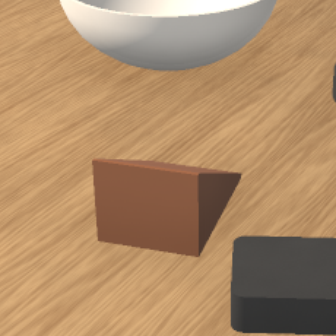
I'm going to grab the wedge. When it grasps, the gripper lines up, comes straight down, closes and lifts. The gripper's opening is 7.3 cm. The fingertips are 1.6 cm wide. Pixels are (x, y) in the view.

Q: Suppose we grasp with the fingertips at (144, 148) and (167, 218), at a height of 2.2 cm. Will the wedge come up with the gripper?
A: No.
